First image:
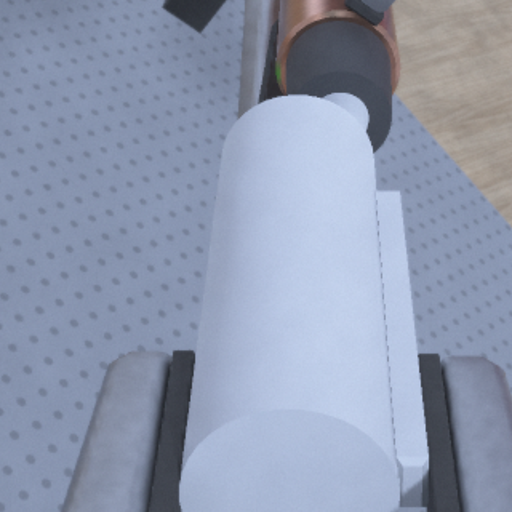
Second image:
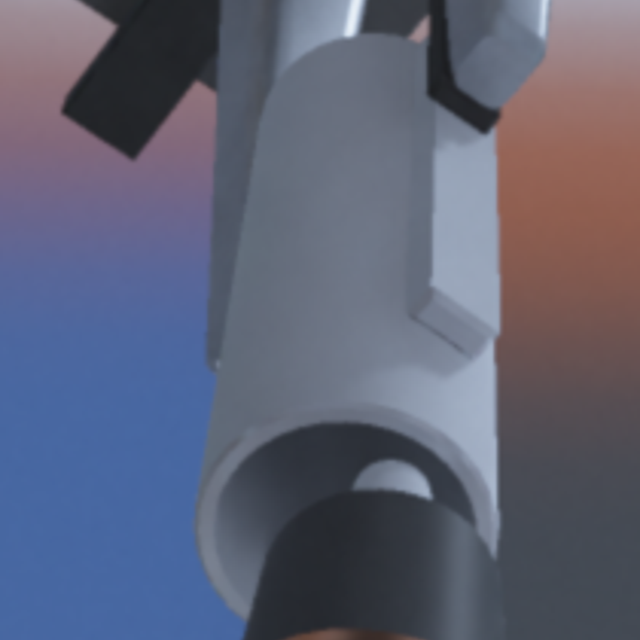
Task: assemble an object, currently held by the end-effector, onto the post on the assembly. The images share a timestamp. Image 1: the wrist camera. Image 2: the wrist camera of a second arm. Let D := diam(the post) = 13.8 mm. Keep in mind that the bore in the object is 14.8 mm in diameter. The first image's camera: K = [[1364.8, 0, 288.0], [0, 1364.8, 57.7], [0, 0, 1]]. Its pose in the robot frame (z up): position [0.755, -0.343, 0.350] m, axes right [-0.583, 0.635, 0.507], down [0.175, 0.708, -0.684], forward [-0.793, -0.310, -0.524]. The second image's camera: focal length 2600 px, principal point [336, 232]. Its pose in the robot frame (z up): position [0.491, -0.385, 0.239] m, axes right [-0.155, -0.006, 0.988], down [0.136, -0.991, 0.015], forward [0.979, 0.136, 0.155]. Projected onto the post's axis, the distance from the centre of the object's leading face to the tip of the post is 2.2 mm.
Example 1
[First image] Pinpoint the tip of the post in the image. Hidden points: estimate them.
[341, 155]
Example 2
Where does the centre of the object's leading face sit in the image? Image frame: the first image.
[297, 161]
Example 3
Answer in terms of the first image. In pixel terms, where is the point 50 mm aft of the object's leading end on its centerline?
[289, 476]
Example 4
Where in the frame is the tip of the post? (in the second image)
[392, 493]
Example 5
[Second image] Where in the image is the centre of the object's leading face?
[345, 534]
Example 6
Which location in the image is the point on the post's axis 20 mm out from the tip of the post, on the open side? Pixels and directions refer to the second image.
[410, 323]
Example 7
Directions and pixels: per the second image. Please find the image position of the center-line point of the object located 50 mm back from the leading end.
[373, 153]
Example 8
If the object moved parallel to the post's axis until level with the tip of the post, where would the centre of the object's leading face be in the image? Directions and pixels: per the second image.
[342, 555]
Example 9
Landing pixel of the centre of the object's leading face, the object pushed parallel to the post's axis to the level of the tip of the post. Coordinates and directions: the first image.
[297, 153]
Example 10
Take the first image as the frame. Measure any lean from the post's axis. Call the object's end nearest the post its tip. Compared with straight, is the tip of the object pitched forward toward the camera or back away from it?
The tip is pitched forward toward the camera.
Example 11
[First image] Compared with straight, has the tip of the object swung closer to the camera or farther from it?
closer
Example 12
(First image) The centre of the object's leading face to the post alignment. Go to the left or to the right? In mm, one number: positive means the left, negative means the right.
-5
